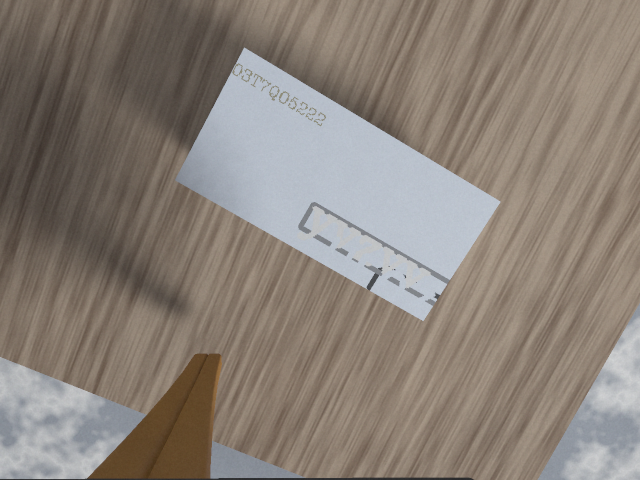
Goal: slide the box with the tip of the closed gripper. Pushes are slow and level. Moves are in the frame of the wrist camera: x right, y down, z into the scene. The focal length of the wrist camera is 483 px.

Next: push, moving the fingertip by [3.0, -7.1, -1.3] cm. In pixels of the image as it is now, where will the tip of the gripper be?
[301, 123]

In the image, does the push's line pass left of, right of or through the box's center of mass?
Left of it

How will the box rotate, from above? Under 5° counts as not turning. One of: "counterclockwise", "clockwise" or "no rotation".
clockwise

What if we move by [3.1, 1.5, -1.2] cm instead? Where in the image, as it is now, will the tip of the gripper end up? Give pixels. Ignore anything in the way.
[306, 420]

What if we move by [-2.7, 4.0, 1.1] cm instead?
[136, 469]

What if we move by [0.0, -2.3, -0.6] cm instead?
[204, 286]
